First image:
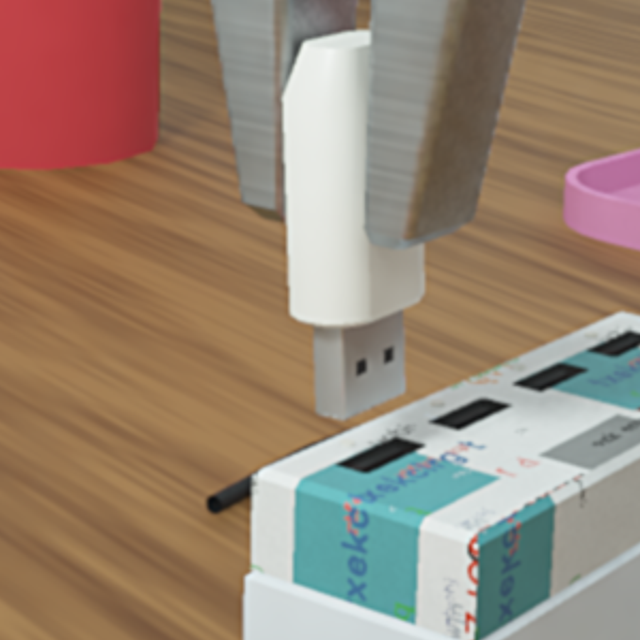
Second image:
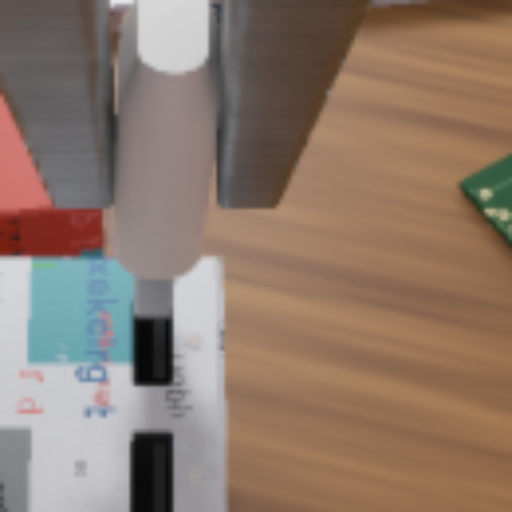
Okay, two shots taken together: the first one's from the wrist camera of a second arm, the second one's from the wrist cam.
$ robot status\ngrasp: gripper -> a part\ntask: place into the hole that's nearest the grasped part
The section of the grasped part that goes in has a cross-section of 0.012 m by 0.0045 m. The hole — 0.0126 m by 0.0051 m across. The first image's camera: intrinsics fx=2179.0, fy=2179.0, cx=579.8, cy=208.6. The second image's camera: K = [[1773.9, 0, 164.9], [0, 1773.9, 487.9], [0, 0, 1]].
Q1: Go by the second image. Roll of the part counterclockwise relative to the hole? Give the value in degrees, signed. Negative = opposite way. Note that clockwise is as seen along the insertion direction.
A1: 0
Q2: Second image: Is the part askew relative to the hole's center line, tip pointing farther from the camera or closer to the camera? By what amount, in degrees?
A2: 1° closer
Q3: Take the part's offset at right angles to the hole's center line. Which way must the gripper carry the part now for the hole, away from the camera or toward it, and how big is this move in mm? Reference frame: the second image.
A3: Toward the camera, 4.4 mm.
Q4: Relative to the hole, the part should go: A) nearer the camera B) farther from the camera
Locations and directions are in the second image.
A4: A
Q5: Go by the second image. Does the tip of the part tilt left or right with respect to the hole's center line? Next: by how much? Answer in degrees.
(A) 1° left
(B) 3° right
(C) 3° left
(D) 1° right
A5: C
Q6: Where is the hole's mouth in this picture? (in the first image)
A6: (381, 454)
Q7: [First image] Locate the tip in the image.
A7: (361, 403)
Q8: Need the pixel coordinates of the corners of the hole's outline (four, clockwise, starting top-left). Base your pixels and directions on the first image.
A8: (332, 464), (395, 435), (429, 445), (366, 474)
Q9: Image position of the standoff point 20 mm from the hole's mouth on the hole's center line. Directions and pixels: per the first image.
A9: (387, 298)
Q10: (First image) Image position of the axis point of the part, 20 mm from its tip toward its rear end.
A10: (356, 241)
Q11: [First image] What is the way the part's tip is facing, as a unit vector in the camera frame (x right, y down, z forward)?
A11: [0.00, 0.97, 0.24]
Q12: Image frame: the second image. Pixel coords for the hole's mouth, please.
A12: (152, 341)
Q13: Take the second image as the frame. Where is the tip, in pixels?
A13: (152, 277)
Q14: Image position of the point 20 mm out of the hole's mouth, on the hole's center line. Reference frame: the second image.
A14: (151, 249)
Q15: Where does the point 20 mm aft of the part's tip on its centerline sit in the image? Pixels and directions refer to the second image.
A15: (160, 174)
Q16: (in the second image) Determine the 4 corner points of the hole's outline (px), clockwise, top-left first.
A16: (132, 298), (172, 298), (173, 385), (131, 385)
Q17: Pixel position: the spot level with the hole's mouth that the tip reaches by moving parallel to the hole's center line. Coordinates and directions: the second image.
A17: (153, 311)
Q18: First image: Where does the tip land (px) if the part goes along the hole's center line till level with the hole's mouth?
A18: (359, 464)
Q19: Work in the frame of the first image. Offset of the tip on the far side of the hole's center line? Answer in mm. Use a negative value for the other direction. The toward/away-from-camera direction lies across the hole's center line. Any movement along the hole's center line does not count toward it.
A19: -3.5
